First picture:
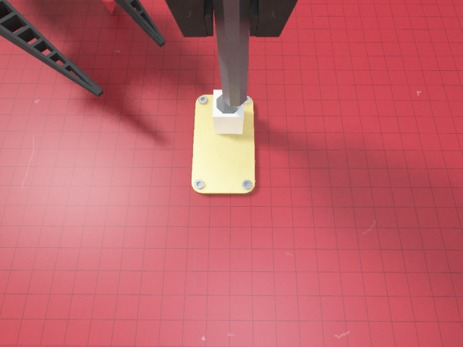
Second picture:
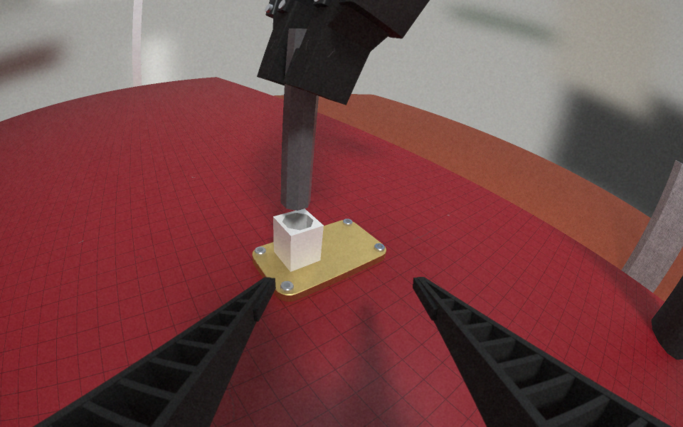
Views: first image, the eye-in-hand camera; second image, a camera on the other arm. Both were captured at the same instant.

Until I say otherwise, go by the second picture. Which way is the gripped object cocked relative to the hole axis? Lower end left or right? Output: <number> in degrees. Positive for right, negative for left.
0
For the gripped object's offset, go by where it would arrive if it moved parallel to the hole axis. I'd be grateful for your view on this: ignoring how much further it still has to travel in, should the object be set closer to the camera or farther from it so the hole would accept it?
closer
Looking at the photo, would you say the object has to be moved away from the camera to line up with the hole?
No
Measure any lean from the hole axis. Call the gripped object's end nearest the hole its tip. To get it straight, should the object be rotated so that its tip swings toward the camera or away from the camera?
Toward the camera
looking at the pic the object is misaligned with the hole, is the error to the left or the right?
to the left
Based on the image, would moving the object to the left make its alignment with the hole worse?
Yes
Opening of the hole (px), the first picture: (228, 103)
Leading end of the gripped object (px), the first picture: (234, 96)
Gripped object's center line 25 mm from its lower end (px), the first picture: (233, 66)
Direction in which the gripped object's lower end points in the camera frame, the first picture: [0.03, 0.33, 0.94]
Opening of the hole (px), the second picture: (297, 221)
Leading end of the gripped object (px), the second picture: (295, 202)
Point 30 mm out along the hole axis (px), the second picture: (300, 166)
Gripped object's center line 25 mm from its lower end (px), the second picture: (297, 156)
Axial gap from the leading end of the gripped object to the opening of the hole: 8.8 mm
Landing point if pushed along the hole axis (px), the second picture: (295, 217)
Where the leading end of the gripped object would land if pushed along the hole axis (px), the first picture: (234, 104)
